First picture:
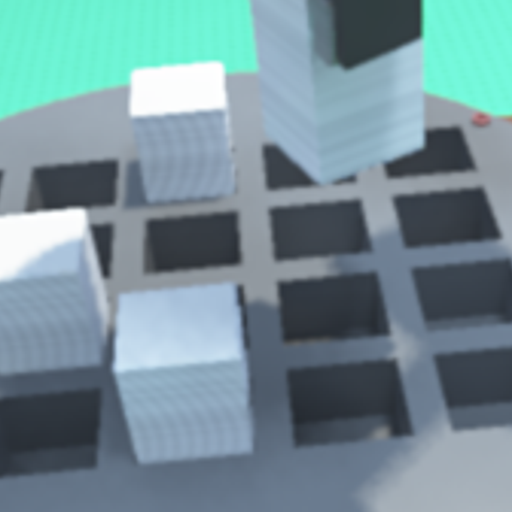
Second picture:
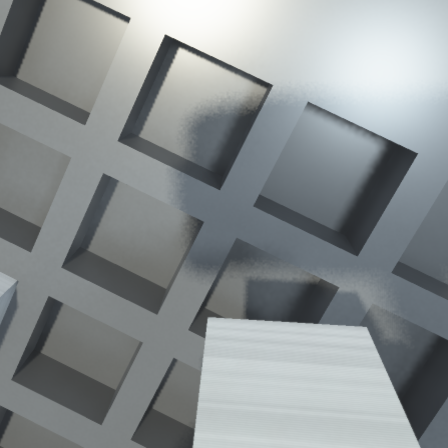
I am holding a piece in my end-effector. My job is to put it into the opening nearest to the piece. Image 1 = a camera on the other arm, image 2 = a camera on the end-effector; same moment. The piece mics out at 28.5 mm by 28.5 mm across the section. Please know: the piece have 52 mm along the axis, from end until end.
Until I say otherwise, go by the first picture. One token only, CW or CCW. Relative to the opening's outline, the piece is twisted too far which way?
CCW
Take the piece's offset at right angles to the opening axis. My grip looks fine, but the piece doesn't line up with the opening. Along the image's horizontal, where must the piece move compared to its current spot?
To the left of it.
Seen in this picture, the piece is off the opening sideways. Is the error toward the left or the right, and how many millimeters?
Toward the right, 5 mm
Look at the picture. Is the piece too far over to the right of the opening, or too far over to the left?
right
